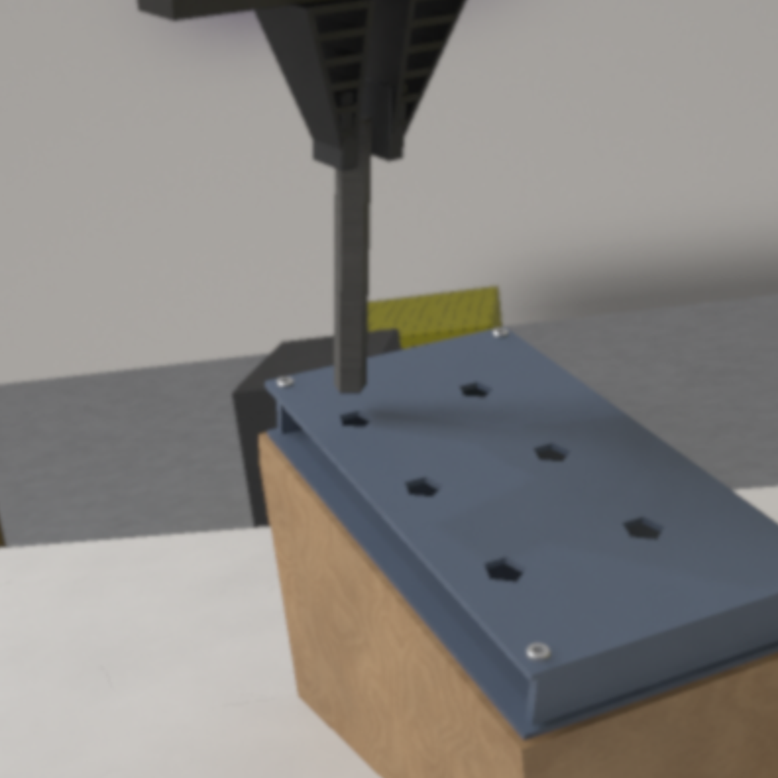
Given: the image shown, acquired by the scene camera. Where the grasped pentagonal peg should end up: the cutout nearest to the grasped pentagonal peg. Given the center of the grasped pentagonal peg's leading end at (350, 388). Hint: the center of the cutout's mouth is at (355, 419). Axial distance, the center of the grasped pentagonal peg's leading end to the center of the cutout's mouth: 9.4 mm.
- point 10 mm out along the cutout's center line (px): (355, 392)
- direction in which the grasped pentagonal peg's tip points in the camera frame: [0.02, 0.85, 0.53]
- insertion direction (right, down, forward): [0.03, 0.82, 0.56]
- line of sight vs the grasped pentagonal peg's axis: 64 degrees
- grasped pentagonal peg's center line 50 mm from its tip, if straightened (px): (350, 243)
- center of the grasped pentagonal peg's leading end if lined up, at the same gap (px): (355, 394)
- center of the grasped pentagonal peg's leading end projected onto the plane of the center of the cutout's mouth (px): (350, 413)
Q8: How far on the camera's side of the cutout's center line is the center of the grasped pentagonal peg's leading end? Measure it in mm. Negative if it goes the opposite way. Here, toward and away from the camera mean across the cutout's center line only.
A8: -3.7
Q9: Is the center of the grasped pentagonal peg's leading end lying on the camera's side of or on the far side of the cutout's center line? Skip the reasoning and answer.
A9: far side
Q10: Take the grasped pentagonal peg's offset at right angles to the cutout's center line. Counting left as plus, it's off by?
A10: 1.9 mm
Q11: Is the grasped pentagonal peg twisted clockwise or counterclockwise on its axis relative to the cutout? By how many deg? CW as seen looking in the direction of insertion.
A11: Can't tell exactly from this view: somewhere between 7 degrees clockwise and 21 degrees counterclockwise. I'd look again from closer, or from another side.
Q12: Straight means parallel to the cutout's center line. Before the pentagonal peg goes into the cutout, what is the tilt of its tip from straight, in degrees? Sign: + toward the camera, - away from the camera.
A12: +2°
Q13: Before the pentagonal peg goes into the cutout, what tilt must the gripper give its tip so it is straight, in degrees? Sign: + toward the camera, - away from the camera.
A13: -2°
